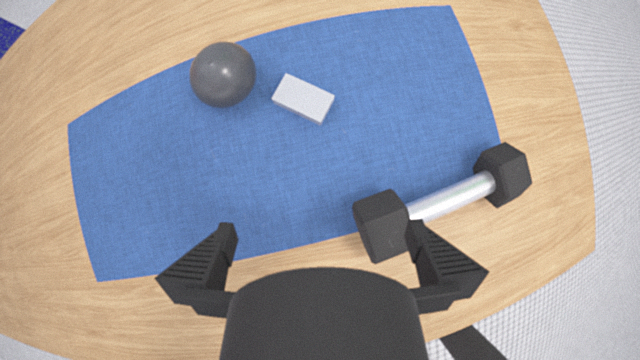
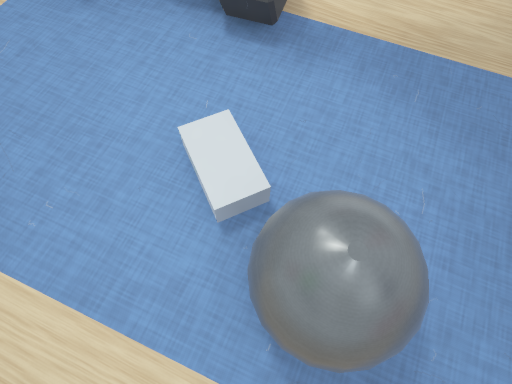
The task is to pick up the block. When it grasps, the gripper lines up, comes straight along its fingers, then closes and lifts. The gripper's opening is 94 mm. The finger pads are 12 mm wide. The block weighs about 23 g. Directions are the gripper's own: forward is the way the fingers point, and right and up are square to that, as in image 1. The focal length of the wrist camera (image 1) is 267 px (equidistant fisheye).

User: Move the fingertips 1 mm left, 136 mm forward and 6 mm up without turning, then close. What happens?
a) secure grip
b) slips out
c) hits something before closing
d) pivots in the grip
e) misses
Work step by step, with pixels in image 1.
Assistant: Open fingertips: (269, 122) and (367, 120)
Their height above the table: 11 mm
Way in: clear.
The fingers overlap it by 5 mm from their tips.
They meet a corner or a slope.
That's too steep for friction to hold.
Answer: b

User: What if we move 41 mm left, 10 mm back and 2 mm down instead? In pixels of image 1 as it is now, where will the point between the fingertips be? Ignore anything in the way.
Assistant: (244, 247)

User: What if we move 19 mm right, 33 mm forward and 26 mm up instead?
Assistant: (351, 157)

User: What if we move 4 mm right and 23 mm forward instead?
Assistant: (327, 203)

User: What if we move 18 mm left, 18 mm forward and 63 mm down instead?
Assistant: (297, 272)
